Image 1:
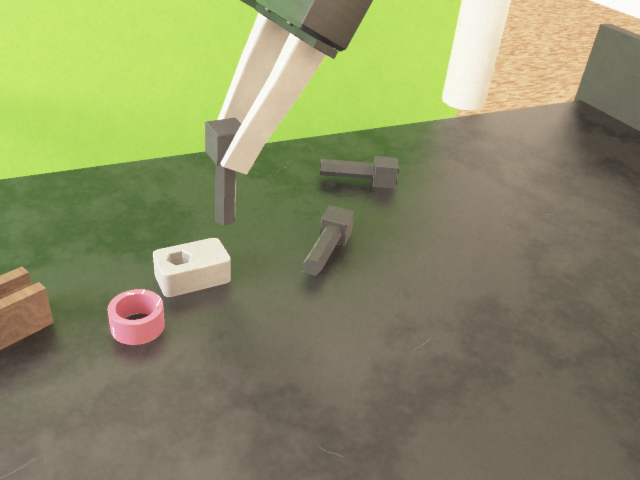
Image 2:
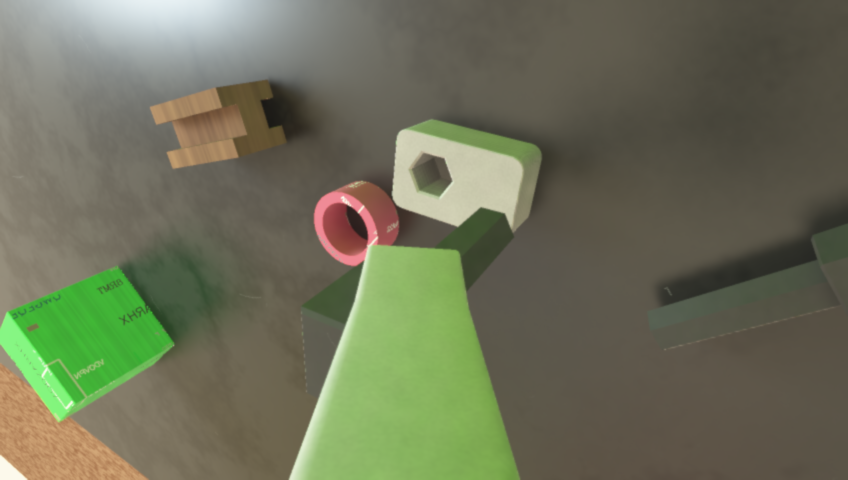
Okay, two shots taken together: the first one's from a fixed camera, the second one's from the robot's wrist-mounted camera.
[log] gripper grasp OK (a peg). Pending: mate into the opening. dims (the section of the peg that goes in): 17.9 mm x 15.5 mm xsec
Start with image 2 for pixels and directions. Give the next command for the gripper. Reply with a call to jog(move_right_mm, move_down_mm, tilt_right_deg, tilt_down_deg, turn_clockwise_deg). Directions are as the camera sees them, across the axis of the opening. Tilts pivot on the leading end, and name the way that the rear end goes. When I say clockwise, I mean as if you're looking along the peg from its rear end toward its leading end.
jog(-39.4, -5.7, -1, -1, 2)
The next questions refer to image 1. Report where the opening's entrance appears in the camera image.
[179, 257]
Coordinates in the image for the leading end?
[225, 219]
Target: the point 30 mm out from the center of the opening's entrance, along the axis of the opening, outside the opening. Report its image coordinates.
[177, 227]
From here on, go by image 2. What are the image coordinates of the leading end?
[490, 230]
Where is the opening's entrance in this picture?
[430, 175]
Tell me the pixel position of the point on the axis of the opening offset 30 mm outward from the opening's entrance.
[392, 196]
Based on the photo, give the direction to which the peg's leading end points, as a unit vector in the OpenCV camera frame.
[0.48, -0.39, 0.79]
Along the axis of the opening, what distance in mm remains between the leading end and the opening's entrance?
29 mm
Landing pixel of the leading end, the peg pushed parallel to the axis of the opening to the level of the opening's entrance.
[518, 204]
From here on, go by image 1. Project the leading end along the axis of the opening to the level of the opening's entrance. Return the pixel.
[225, 247]
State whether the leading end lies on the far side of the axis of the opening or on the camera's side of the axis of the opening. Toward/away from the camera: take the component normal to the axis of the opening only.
Far side
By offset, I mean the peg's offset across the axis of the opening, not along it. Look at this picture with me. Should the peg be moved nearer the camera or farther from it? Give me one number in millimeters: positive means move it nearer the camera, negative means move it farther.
+11 mm
